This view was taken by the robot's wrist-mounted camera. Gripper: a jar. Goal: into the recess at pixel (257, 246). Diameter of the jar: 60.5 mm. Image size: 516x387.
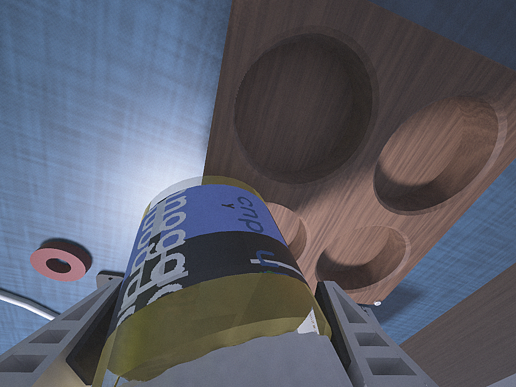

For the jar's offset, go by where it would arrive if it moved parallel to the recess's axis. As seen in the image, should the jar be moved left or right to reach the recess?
Right

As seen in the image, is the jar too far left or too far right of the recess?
Too far left

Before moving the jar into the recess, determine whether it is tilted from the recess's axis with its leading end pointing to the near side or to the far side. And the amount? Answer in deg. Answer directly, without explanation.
5° to the near side

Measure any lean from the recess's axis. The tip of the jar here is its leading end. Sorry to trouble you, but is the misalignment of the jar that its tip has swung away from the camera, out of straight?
No

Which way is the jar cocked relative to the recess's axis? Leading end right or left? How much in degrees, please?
12° left

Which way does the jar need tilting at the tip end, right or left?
Right

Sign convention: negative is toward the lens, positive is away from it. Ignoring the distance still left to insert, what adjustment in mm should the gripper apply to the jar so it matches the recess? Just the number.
27.2

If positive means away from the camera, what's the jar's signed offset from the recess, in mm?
-27.2 mm

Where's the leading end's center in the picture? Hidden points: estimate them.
(210, 226)

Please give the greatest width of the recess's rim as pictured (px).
102

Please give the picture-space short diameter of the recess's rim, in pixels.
76

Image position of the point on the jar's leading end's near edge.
(207, 177)

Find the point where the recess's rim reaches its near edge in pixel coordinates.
(261, 203)

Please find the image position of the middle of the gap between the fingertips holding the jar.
(225, 292)

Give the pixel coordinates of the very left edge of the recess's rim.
(205, 246)

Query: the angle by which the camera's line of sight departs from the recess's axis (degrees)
44

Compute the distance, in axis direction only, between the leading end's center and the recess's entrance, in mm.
13.8

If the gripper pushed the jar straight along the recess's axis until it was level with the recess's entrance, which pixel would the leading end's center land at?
(213, 211)

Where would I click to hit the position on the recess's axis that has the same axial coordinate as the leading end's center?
(259, 263)
